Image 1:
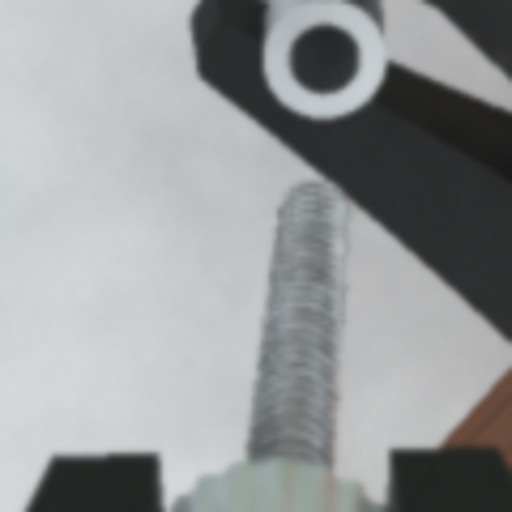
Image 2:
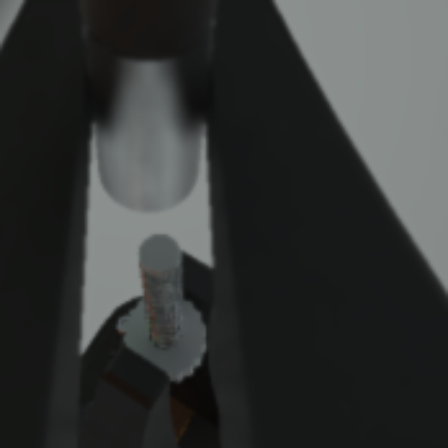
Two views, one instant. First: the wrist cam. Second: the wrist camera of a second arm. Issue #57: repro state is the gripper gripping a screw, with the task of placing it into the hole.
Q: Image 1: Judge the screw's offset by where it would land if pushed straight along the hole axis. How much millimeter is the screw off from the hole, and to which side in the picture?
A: 1 mm to the left
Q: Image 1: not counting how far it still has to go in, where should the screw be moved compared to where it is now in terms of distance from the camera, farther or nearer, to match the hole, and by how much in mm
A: nearer, 1 mm
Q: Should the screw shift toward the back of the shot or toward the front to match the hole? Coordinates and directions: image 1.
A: Toward the front
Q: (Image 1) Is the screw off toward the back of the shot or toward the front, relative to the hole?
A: Toward the back
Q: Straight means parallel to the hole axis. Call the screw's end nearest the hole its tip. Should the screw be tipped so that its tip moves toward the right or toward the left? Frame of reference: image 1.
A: Its tip should move toward the left.
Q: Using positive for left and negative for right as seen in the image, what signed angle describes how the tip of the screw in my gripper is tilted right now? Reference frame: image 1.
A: -2.5°
